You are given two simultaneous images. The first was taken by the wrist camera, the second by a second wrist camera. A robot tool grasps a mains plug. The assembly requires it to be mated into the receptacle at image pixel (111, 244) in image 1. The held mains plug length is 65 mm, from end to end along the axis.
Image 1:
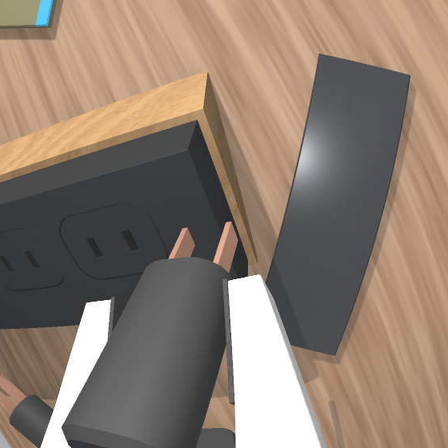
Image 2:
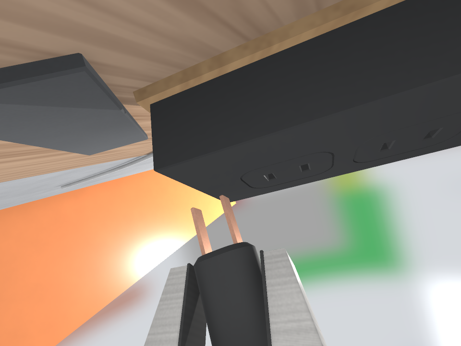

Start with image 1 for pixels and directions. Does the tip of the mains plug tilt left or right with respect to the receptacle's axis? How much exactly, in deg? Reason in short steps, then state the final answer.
Tip at (210,233)
50 mm back along its center line: (147,394)
If it were straight, that would be at (184,392)
The difference has a component of 30.9 px left
At about 5.47 px/mm, that's 30.9 / 5.47 = 5.6 mm
Its tail end leans asin(5.6 / 50) = 6° that way, so its tip points right
So: 6° right
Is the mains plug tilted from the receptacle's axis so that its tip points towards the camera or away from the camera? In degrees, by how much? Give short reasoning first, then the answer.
Tip at (210,233)
50 mm back along its center line: (147,394)
If it were straight, that would be at (184,392)
The difference has a component of 15.1 px away from the camera
At about 2.77 px/mm, that's 15.1 / 2.77 = 5.5 mm
Its tail end leans asin(5.5 / 50) = 6° that way, so its tip points towards the camera
So: 6° towards
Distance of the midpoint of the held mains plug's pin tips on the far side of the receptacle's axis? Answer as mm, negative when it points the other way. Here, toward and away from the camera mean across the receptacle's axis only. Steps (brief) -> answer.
Image 1: tip at (210,233), receptacle at (111,244)
Image 2: tip at (209,202), receptacle at (287,172)
Let g be the gap along the axis, d the offset away from image 1's camera, and s the offset to the right in image 1
s ≈ 25.8 mm
In image 1 it looks -14.1 mm out along the axis: 0.66 g + 0.74 d - 0.12 s = -14.1
In image 2 it looks 4.2 mm out along the axis: 0.96 g - 0.25 d - 0.16 s = 4.2
Solving: g = 3.9 mm, d = -18.3 mm
So: -18.3
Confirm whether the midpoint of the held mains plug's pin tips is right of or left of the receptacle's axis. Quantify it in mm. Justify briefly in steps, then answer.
Tip at (210,233), receptacle at (111,244)
Gap along the axis ≈ 3.9 mm
Pushed straight in, it lands at (211,225)
Its miss has a component of 88.7 px right
Scale that way ≈ 3.44 px/mm
Offset = 88.7 / 3.44 = 25.8 mm
So: 25.8 mm right
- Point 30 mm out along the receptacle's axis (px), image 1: (78,314)
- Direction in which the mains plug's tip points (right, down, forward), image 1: [0.29, -0.47, 0.83]
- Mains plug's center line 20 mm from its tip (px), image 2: (224,253)
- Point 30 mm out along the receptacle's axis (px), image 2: (309,258)
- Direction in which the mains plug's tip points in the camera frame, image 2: [-0.29, -0.87, 0.40]
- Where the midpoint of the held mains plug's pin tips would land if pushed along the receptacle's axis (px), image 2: (208,193)
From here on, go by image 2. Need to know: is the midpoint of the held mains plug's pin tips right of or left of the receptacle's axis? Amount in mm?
30.9 mm left
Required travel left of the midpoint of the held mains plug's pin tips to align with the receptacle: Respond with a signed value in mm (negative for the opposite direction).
-30.9
